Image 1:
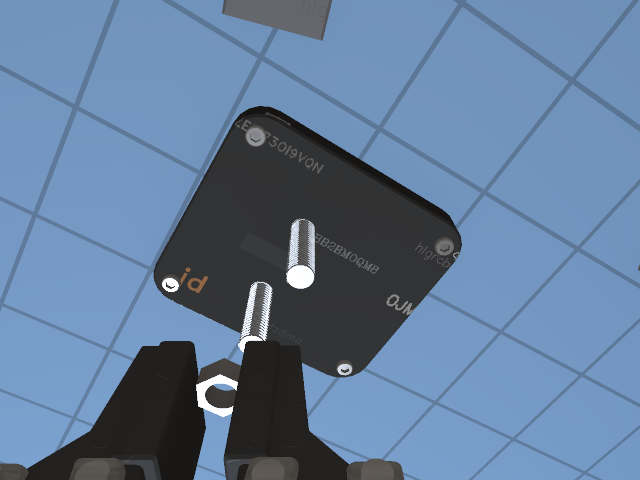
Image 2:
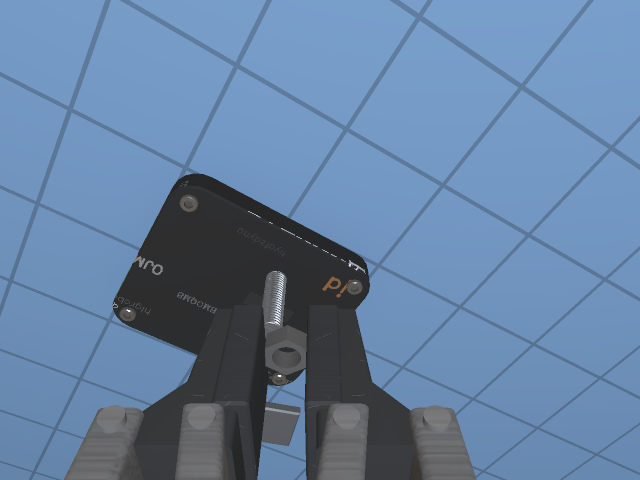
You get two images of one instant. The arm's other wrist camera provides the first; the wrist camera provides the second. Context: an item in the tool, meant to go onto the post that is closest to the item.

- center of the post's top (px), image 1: (252, 345)
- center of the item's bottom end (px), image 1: (225, 378)
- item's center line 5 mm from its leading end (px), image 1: (221, 395)
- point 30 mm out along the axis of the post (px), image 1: (232, 462)
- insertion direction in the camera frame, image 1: [-0.01, -0.45, 0.89]
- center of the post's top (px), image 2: (270, 331)
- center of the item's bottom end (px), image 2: (287, 342)
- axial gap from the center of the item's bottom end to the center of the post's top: 6.8 mm
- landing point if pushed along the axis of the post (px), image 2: (289, 322)
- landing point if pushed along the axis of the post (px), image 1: (230, 356)

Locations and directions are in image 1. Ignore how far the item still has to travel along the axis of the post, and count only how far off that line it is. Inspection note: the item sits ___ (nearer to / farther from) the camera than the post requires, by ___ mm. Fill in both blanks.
Farther from, 3.8 mm

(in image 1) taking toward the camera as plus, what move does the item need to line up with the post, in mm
+3.8 mm

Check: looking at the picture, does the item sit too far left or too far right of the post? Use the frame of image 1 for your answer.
Too far left

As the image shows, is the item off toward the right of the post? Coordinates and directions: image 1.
No

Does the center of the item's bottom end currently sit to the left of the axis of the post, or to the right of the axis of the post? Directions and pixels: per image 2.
right
